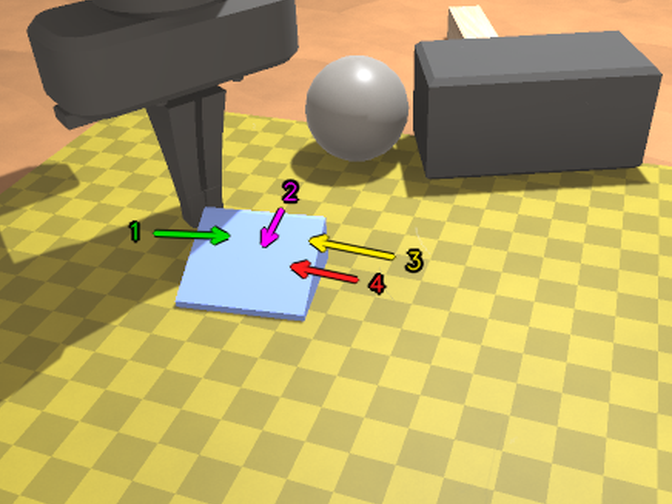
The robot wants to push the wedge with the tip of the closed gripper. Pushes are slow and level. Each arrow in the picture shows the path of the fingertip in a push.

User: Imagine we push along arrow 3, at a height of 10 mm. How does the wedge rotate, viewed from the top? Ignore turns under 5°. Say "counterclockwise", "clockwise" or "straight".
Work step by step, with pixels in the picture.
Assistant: The push goes from (392, 256) to (312, 240).
In the picture, it goes mostly left.
The center of mass is at (257, 259). Projected to the push's height, it's at (256, 255).
The push's line passes above the center of mass.
Pushing left, above the center of mass, turns it counterclockwise.
Answer: counterclockwise
